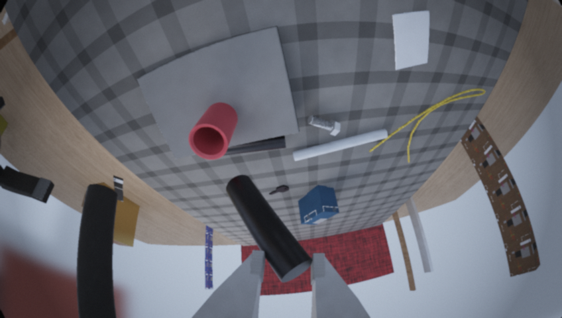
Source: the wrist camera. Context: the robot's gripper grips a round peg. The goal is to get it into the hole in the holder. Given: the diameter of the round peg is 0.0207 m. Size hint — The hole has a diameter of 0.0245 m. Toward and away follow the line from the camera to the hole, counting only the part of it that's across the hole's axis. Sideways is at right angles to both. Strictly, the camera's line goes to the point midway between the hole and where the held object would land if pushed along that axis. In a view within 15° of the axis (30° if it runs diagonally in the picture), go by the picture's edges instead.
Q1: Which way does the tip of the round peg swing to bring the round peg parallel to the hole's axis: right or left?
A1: right

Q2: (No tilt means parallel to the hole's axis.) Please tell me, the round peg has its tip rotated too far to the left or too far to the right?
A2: Too far to the left.

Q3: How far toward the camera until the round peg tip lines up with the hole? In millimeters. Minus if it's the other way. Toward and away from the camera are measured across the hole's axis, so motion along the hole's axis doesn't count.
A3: 17

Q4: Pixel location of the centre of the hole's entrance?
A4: (207, 142)

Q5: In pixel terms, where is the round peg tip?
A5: (238, 186)

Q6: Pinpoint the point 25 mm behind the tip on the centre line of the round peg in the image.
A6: (253, 209)

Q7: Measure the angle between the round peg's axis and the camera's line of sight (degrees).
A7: 47

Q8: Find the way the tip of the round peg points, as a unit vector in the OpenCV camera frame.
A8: [-0.53, -0.53, 0.66]

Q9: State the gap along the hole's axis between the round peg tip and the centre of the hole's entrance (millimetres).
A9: 14

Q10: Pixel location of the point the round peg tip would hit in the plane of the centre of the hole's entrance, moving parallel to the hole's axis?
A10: (241, 173)
